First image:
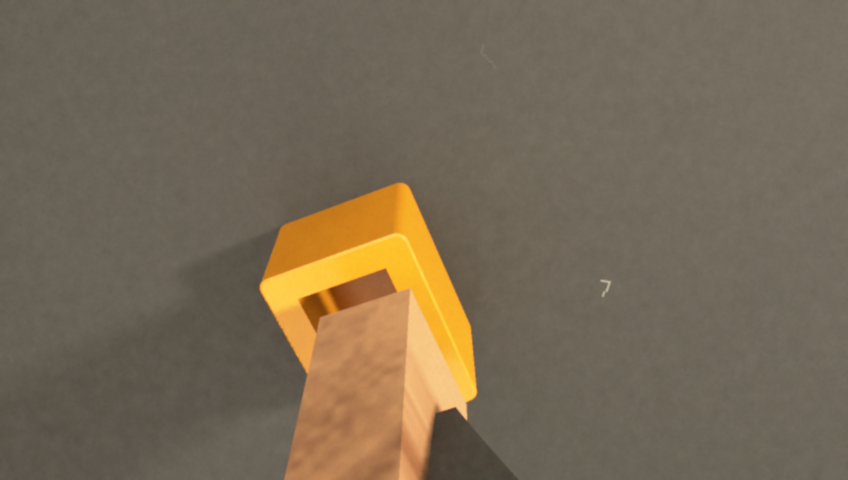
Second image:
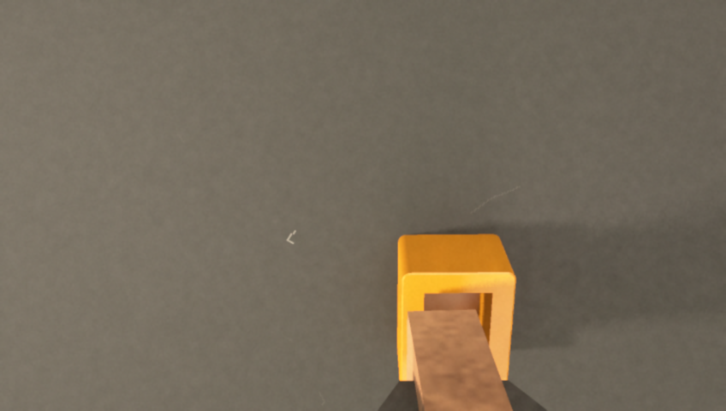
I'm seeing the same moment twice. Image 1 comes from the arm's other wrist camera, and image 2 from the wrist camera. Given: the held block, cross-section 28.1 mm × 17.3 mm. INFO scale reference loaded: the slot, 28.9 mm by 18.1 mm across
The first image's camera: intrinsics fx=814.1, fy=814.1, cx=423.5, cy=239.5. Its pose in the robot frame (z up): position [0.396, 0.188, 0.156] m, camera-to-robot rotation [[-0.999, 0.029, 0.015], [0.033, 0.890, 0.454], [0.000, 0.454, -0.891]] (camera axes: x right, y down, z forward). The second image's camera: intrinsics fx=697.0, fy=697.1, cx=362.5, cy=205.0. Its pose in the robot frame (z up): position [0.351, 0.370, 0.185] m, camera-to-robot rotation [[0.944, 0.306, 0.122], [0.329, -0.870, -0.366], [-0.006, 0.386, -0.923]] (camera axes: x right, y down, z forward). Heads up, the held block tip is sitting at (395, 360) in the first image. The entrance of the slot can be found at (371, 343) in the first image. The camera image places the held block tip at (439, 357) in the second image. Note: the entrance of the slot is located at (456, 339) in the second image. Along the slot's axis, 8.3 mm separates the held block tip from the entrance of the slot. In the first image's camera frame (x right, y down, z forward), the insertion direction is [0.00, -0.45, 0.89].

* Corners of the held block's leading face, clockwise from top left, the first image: (320, 316), (410, 286), (466, 402), (382, 427)
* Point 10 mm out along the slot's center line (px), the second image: (460, 361)
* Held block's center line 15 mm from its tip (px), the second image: (448, 391)
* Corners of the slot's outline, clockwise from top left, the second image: (424, 293), (492, 292), (486, 383), (421, 383)
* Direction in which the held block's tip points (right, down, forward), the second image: [-0.03, -0.35, 0.94]
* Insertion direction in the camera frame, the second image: [0.01, -0.39, 0.92]
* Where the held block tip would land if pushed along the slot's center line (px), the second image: (436, 339)
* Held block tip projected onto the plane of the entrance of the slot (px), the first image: (396, 335)
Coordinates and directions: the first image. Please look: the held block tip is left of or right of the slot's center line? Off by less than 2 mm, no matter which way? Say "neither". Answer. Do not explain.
Right
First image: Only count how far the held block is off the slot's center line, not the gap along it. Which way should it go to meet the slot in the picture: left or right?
Left
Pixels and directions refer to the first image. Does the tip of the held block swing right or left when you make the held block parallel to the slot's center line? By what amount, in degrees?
1° left
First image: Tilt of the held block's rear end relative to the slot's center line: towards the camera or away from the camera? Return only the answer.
Away
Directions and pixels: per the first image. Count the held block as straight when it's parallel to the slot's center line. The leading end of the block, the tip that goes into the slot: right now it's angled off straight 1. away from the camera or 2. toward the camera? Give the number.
2
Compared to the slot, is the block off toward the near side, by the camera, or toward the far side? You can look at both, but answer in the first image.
Toward the near side, 2 mm.
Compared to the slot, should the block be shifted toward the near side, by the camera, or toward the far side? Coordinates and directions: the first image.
Toward the far side, 2 mm.
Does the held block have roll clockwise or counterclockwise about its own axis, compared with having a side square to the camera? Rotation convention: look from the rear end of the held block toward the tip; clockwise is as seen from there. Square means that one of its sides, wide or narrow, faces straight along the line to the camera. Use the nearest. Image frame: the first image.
Counterclockwise
